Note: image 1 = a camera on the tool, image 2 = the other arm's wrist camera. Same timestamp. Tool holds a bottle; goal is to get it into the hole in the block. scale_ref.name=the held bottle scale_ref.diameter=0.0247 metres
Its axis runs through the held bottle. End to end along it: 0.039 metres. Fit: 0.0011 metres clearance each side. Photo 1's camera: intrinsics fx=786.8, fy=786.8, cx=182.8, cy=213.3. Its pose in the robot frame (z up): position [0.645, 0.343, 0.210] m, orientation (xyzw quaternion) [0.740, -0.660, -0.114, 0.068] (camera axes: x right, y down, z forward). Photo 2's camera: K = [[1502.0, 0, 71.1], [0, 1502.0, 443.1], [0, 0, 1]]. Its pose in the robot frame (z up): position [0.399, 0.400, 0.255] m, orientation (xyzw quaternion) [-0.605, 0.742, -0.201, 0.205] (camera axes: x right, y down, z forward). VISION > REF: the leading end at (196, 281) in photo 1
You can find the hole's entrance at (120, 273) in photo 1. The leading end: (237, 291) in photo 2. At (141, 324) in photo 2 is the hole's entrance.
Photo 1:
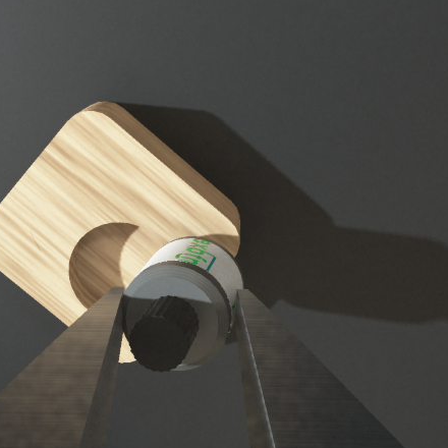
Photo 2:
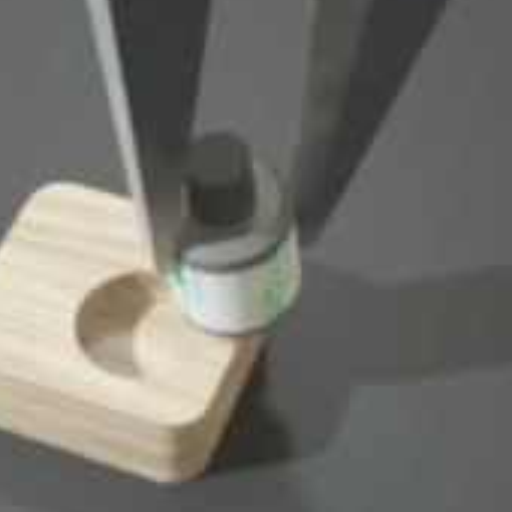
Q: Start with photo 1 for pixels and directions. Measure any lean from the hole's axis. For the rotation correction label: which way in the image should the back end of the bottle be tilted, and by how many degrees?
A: Right, 8°
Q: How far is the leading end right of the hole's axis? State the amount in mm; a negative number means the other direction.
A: 18.9
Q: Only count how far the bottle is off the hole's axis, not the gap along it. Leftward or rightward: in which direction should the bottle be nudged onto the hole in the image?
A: Leftward
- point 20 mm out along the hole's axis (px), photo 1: (107, 301)
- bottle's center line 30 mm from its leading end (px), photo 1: (168, 326)
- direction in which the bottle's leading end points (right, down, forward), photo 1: [0.21, -0.24, 0.95]
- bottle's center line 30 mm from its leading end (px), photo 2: (221, 192)
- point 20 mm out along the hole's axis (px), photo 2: (139, 257)
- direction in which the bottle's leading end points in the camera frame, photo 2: [0.19, 0.51, 0.84]
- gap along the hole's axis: 2.8 mm
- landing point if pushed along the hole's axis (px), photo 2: (237, 300)
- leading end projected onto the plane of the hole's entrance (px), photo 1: (197, 277)
